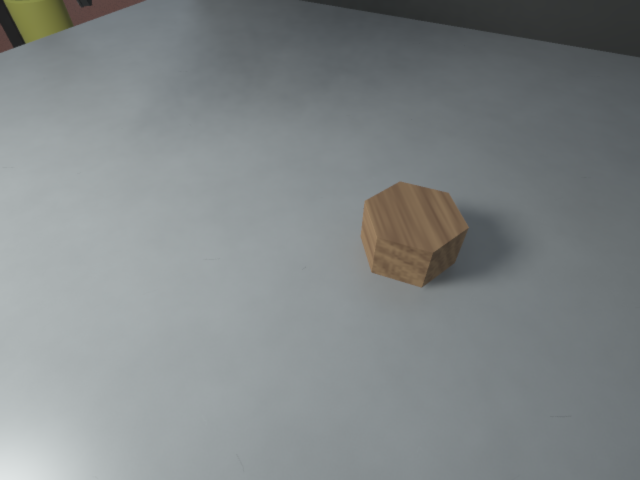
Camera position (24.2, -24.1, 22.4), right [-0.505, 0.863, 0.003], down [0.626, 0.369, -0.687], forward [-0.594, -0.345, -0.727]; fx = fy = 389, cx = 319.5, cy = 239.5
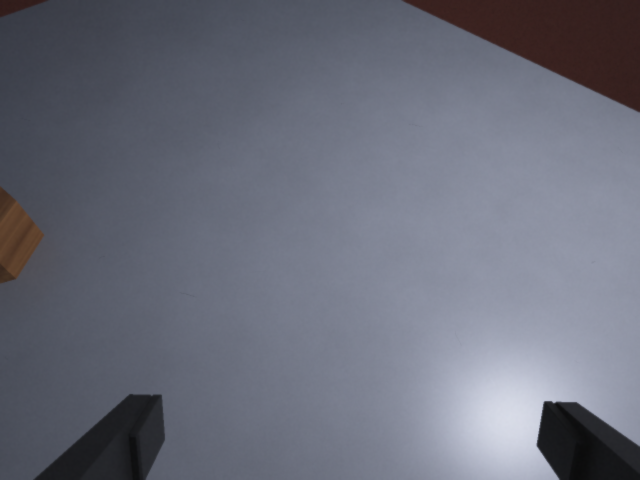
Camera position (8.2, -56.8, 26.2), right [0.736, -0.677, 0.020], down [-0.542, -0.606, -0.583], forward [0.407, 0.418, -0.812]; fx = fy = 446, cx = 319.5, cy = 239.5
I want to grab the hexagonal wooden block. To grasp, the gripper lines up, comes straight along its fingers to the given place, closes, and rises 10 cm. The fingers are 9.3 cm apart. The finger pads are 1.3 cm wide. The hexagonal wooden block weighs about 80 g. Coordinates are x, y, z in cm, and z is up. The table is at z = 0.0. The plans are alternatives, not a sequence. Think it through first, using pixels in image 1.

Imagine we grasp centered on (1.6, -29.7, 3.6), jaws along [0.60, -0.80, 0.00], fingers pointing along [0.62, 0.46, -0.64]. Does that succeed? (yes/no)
Open fingertips: (346, 199) and (467, 191)
Their height above the table: 3.6 cm
Way in: clear.
The fingers overlap it by 1.0 cm from their tips.
They meet a corner or a slope.
That's too steep for friction to hold.
Answer: no

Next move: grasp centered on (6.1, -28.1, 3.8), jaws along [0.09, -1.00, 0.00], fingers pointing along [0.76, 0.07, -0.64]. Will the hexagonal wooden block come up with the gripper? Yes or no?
Open fingertips: (340, 219) and (477, 262)
Their height above the table: 3.8 cm
Way in: clear.
The fingers overlap it by 0.8 cm from their tips.
They meet a corner or a slope.
That's too steep for friction to hold.
Answer: No
